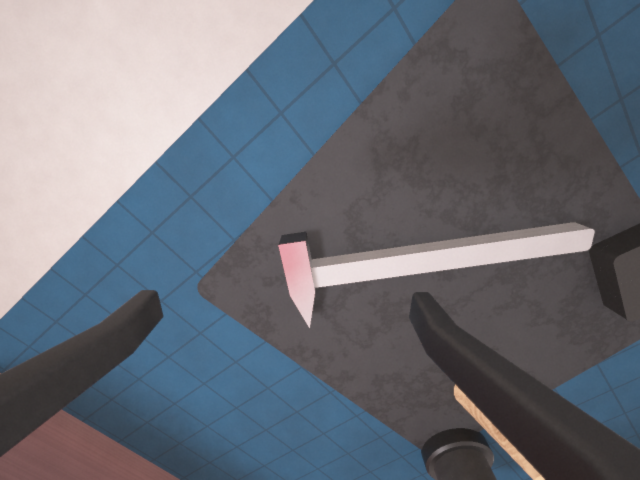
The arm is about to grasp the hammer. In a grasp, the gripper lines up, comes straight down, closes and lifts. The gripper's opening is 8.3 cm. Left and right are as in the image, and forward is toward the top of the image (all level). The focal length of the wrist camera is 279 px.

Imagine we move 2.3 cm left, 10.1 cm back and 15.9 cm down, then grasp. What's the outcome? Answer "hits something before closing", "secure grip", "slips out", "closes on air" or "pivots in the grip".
secure grip

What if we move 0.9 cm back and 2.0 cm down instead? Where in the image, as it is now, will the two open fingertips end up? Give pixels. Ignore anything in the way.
[191, 294] and [392, 295]

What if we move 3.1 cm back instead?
[179, 374] and [400, 375]

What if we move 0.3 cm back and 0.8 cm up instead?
[149, 326] and [417, 328]

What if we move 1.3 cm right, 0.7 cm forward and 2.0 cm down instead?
[218, 258] and [431, 260]

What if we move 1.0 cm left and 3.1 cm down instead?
[175, 262] and [366, 263]

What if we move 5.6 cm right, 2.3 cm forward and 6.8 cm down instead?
[326, 190] and [482, 192]

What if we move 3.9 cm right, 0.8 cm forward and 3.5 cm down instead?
[287, 241] and [476, 242]

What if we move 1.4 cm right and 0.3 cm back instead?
[205, 311] and [451, 313]
